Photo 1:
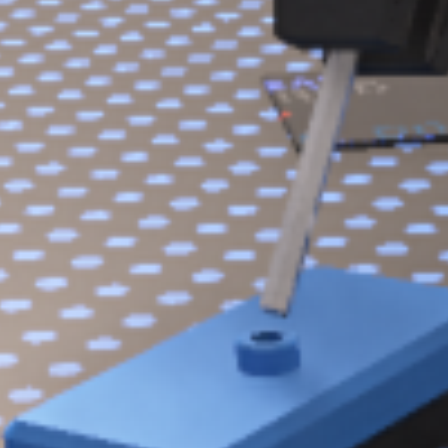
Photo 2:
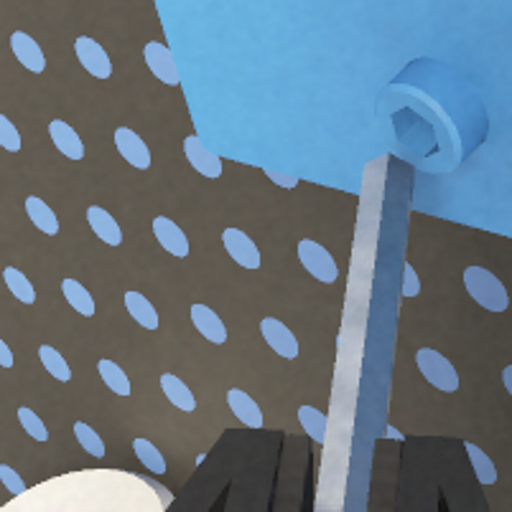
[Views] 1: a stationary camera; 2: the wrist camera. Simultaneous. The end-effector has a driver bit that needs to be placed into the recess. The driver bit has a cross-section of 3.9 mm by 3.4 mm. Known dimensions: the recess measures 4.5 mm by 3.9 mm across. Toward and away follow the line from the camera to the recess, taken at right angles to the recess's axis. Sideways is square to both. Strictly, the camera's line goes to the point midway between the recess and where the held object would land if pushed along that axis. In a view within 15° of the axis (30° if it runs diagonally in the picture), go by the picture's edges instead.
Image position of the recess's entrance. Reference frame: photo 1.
(266, 337)
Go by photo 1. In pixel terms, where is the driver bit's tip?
(273, 313)
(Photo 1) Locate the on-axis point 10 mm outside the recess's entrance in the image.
(263, 259)
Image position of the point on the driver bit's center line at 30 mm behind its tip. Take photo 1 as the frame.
(337, 81)
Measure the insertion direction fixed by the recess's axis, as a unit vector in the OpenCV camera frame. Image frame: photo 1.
[0.04, 0.94, 0.35]
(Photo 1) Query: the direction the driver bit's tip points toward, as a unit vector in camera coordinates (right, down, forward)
[-0.26, 0.95, -0.16]
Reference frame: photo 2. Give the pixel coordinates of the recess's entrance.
(414, 132)
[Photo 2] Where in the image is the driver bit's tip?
(389, 174)
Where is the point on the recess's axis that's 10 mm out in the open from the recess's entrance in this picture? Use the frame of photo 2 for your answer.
(327, 217)
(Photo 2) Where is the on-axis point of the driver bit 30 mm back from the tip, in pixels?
(350, 481)
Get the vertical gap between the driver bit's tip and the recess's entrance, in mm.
3.4 mm
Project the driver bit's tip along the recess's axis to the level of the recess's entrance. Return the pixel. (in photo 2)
(417, 146)
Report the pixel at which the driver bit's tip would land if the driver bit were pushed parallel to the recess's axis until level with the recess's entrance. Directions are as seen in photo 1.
(274, 339)
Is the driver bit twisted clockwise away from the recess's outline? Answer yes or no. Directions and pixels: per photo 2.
Yes
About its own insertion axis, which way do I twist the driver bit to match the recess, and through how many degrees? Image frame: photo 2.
Counterclockwise, through 13 degrees.
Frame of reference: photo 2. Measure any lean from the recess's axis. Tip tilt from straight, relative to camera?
28° away from the camera.
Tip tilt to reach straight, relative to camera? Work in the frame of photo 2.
28° toward the camera.
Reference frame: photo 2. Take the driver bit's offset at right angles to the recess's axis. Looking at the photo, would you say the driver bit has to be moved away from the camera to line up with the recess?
No
